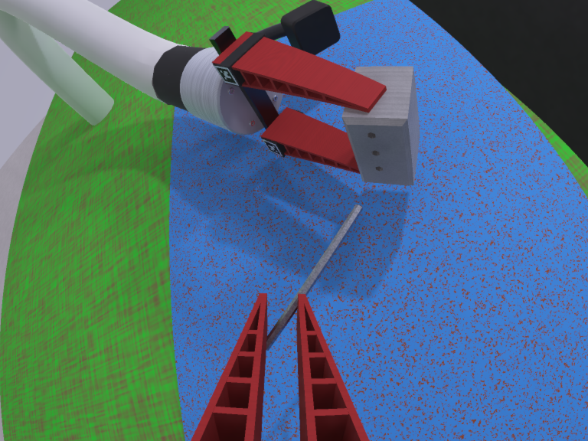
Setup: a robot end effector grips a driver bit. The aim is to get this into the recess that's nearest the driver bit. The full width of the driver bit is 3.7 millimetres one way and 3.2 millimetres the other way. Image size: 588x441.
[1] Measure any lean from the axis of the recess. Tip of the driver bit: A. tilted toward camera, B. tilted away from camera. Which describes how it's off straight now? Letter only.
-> A

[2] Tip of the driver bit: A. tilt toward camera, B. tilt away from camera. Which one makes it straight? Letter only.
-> B

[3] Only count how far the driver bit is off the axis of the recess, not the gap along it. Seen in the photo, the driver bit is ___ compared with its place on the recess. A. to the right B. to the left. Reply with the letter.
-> A

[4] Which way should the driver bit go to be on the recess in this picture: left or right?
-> left

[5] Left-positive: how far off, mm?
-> -2 mm

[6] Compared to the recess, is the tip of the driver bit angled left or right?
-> Right.

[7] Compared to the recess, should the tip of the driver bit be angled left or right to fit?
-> Left.
